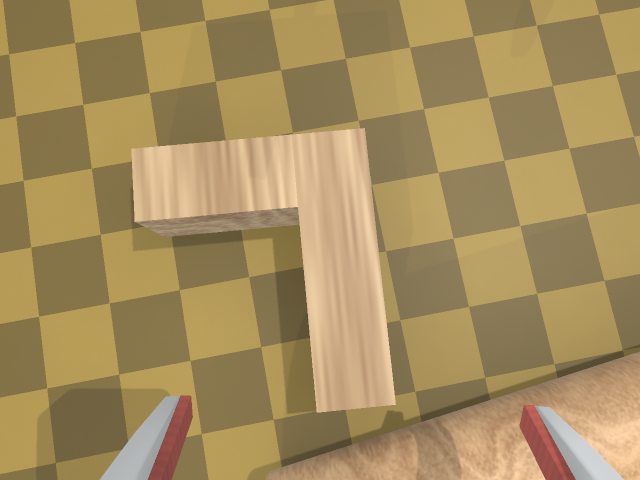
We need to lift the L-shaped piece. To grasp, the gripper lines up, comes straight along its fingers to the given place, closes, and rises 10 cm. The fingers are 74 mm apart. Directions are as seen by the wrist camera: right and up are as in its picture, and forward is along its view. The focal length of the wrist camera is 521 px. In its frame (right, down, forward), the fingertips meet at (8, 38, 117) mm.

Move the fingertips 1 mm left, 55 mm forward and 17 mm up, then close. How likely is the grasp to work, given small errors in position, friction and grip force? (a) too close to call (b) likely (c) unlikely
b

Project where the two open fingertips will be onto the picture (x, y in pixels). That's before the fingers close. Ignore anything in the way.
(229, 301) and (453, 308)

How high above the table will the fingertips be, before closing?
17 mm

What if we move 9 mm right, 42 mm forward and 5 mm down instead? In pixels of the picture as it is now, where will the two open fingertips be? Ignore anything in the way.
(255, 377) and (496, 383)

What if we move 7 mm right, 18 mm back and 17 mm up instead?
(207, 345) and (593, 356)
